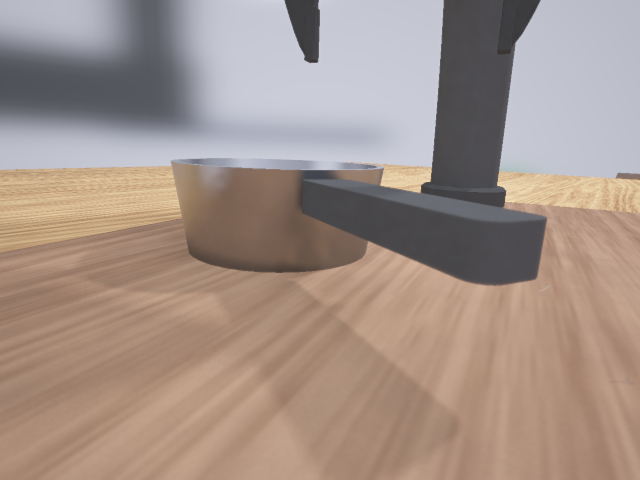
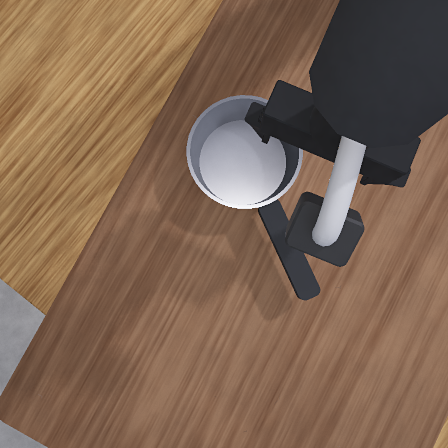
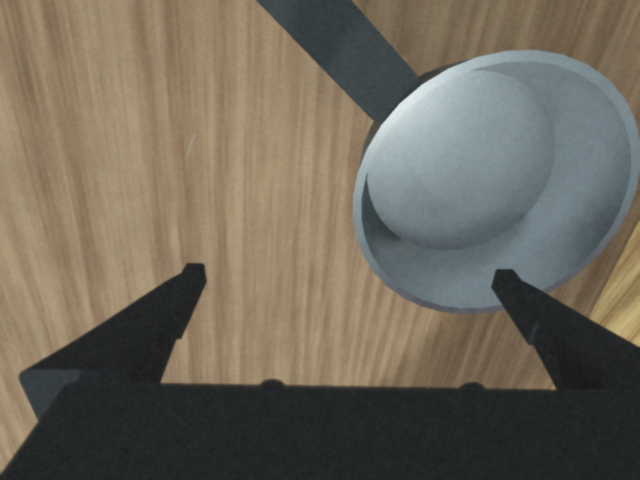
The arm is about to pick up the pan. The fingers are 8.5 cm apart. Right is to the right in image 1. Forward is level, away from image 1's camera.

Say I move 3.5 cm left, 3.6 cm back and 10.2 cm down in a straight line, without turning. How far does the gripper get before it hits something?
About 10.6 cm
